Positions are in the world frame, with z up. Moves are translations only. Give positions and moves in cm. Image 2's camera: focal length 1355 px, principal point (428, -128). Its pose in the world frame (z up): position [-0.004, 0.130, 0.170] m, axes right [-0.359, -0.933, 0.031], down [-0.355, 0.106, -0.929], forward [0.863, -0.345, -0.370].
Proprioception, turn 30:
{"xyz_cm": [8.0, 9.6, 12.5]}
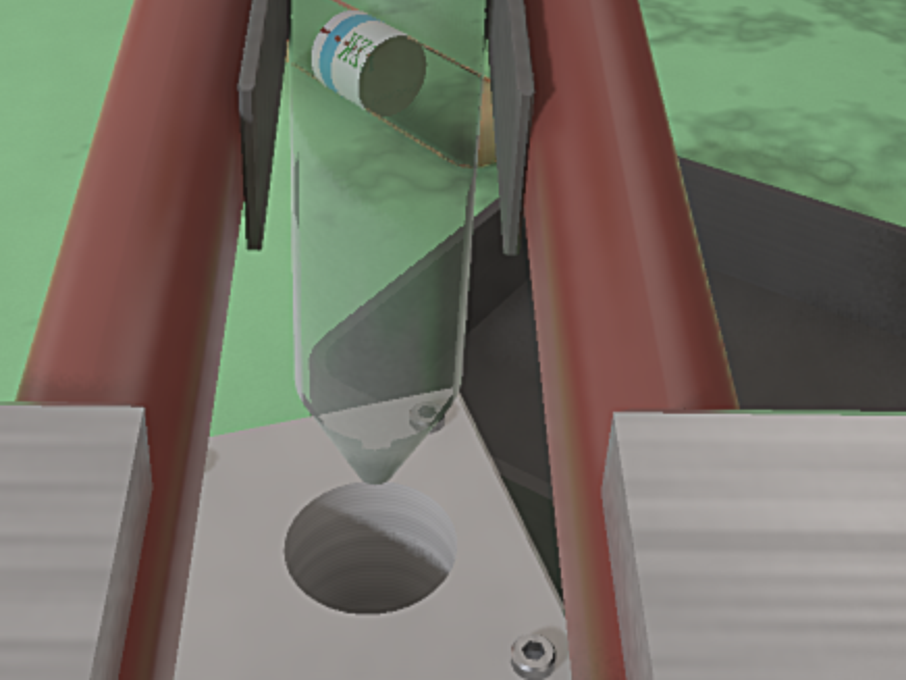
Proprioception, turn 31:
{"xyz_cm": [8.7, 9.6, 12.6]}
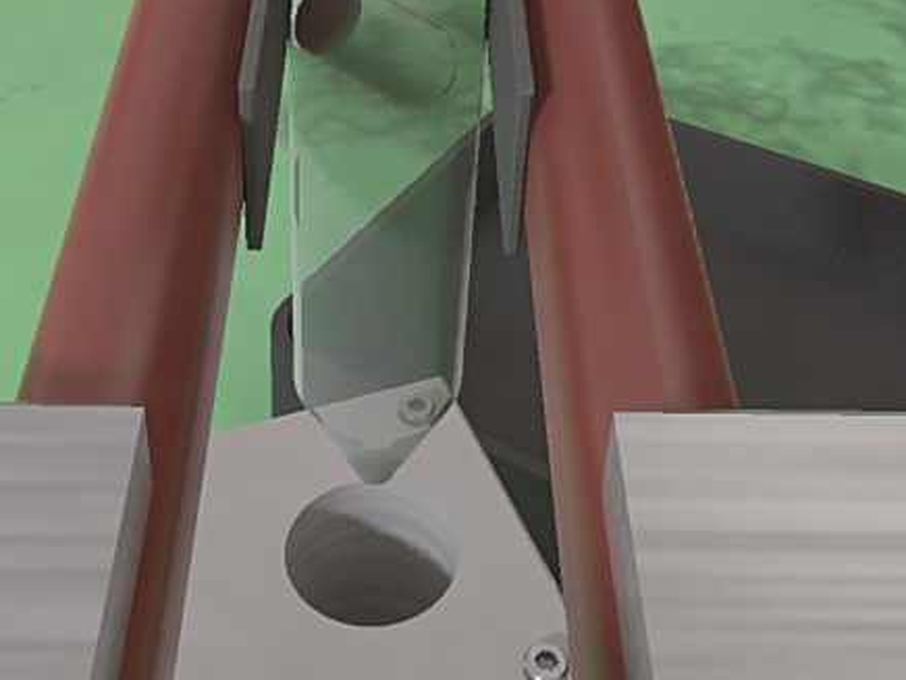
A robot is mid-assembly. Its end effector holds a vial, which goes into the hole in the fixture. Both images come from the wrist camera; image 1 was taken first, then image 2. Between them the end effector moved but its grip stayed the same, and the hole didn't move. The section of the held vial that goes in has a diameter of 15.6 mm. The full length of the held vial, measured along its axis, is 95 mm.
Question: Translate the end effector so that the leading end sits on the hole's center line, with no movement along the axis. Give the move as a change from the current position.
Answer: [0.2, -0.1, 0.0]
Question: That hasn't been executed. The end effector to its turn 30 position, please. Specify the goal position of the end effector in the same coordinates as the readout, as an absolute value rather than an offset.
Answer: [8.0, 9.6, 12.5]
